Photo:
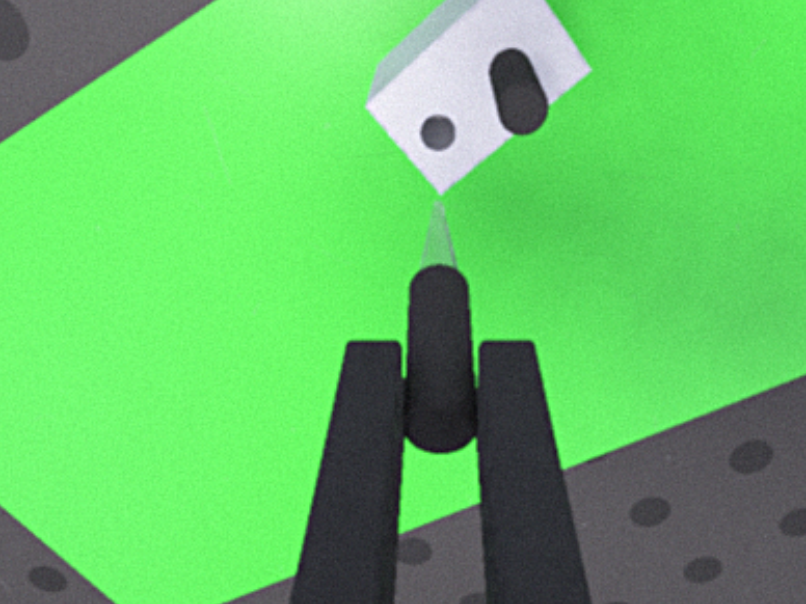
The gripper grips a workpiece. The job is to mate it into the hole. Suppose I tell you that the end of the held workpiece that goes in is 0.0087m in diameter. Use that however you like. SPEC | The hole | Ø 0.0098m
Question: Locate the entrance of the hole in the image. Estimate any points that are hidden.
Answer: (438,133)
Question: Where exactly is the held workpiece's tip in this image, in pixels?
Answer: (438,203)
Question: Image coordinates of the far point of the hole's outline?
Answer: (438,151)
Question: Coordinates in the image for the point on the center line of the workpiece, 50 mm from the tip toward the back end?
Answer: (439,338)
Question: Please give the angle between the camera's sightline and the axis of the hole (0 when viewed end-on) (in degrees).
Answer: 16°
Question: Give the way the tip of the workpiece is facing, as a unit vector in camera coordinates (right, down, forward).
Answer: [-0.01, -0.67, 0.74]
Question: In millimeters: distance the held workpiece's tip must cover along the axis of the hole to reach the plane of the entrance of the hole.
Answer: 51.1 mm
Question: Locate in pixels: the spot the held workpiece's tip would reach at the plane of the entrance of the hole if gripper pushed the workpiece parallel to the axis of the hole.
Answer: (438,135)
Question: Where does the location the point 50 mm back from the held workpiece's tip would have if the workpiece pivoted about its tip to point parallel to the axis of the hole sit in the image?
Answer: (438,313)
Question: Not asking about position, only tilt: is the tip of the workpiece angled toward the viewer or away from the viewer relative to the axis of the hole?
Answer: Toward
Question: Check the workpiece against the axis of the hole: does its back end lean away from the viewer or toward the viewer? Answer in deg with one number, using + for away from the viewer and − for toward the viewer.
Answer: 6
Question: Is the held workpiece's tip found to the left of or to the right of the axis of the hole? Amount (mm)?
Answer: 0.0 mm
